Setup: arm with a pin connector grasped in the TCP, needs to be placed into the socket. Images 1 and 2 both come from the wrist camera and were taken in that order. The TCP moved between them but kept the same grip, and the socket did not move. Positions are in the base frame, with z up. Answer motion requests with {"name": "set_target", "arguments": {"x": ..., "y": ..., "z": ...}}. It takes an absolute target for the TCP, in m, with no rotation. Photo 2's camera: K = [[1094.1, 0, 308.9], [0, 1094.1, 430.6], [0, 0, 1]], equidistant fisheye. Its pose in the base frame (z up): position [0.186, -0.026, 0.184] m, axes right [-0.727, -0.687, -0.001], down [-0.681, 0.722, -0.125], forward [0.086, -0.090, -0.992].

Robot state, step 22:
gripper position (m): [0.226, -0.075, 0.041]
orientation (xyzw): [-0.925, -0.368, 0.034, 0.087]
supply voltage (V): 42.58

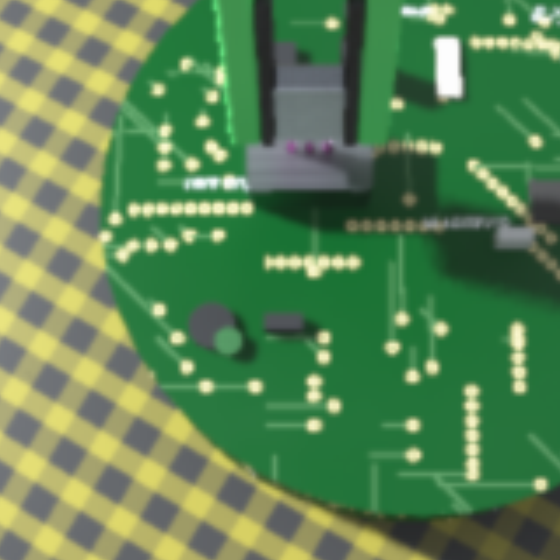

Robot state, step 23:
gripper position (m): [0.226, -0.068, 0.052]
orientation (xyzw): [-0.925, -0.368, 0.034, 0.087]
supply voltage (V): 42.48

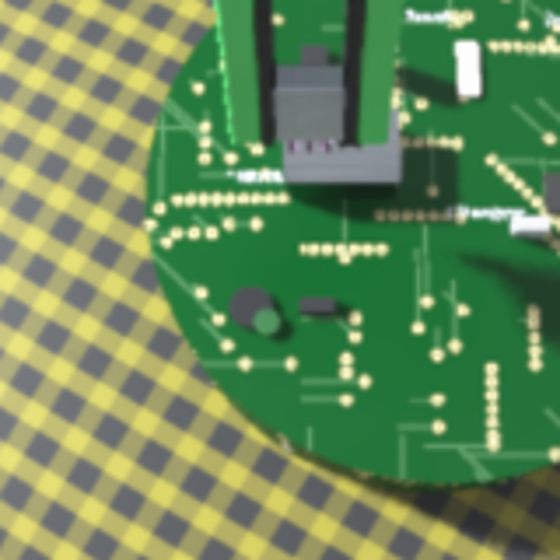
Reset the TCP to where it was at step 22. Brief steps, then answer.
Now at [0.226, -0.068, 0.052]
Move by [0.000, -0.007, -0.011]
x: 0.226 + 0.000 = 0.226
y: -0.068 - 0.007 = -0.075
z: 0.052 - 0.011 = 0.041
Final answer: {"name": "set_target", "arguments": {"x": 0.226, "y": -0.075, "z": 0.041}}

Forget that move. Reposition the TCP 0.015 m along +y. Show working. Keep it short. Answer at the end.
Now at [0.226, -0.068, 0.052]
Move by [0.000, 0.015, 0.000]
x: 0.226 + 0.000 = 0.226
y: -0.068 + 0.015 = -0.053
z: 0.052 + 0.000 = 0.052
Final answer: {"name": "set_target", "arguments": {"x": 0.226, "y": -0.053, "z": 0.052}}
